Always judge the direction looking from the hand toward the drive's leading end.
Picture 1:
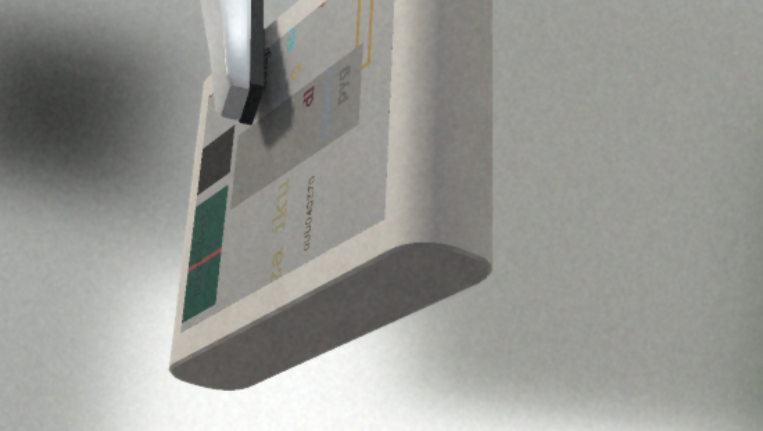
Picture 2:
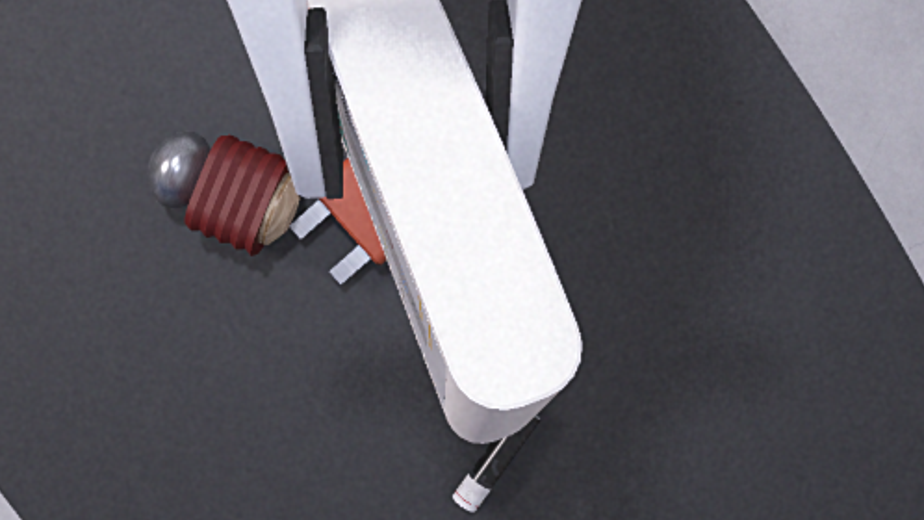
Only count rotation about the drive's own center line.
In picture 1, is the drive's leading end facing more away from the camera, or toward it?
Toward

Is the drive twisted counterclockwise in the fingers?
Yes
